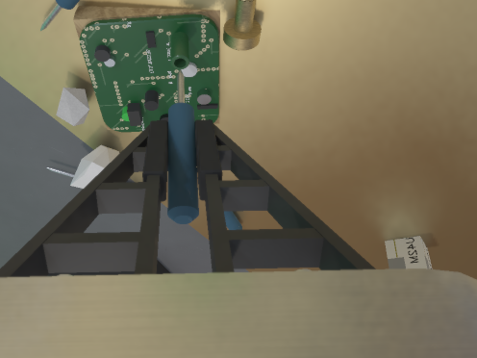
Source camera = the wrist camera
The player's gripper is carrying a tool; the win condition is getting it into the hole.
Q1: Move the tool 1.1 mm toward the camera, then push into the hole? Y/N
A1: No. That move goes the wrong way. Shift the tool 1.1 mm away from the camera. Then guide it straight in.

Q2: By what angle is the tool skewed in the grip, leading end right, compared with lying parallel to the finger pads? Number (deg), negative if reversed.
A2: 0
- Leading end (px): [180, 69]
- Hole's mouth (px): [180, 63]
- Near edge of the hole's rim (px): [180, 58]
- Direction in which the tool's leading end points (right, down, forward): [-0.02, -0.77, 0.64]
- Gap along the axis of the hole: 5.2 mm
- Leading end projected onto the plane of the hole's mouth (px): [180, 61]
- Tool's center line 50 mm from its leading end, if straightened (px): [182, 172]
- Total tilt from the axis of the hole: 0 degrees
